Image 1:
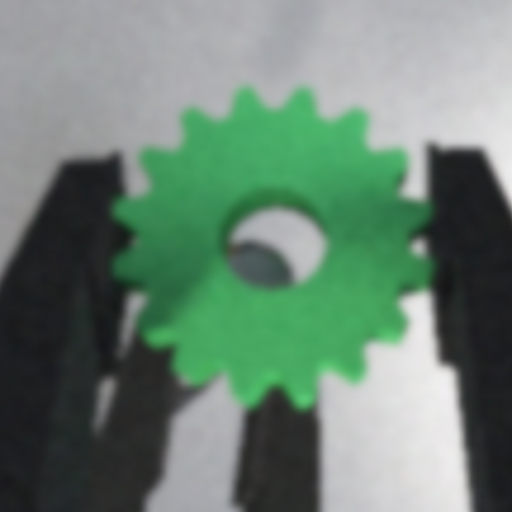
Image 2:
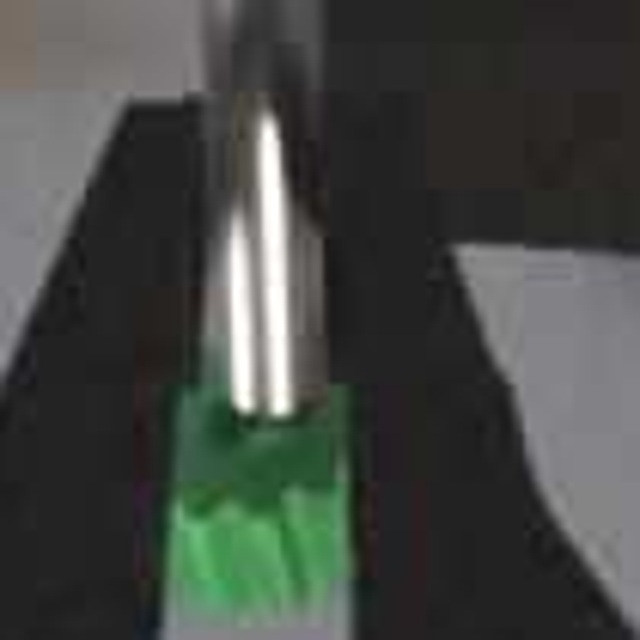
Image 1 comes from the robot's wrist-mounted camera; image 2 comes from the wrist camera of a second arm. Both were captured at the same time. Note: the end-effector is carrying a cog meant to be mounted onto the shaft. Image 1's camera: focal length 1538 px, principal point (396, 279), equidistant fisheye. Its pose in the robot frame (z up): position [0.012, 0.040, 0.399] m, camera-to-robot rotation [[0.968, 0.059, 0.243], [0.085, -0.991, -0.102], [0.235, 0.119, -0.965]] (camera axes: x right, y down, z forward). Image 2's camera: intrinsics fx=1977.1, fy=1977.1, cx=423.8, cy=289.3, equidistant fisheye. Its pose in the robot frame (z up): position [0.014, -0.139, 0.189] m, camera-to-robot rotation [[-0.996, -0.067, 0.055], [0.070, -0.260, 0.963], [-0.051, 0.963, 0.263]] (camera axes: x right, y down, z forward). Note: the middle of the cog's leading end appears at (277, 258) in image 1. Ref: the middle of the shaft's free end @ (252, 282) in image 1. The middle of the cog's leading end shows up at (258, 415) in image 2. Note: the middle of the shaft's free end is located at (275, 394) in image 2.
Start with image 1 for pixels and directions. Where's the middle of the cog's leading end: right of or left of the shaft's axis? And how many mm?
right, 2 mm
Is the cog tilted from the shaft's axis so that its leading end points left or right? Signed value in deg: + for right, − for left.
11
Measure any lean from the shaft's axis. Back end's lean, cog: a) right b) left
b
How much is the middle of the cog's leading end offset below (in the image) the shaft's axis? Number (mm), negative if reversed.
-2
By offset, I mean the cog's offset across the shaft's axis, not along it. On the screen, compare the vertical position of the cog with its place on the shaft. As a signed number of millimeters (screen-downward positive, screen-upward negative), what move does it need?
+2 mm
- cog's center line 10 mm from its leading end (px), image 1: (272, 239)
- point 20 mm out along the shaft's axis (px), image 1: (283, 246)
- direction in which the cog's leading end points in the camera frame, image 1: [-0.03, 0.16, 0.99]
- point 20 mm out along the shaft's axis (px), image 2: (282, 573)
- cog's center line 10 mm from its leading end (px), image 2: (283, 505)
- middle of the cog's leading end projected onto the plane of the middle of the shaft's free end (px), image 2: (256, 380)
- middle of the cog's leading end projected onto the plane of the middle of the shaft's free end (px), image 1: (271, 264)
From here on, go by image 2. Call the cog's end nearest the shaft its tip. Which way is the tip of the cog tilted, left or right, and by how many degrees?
Left, 11 degrees
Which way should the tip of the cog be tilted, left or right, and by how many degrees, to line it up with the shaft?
Right, 11 degrees
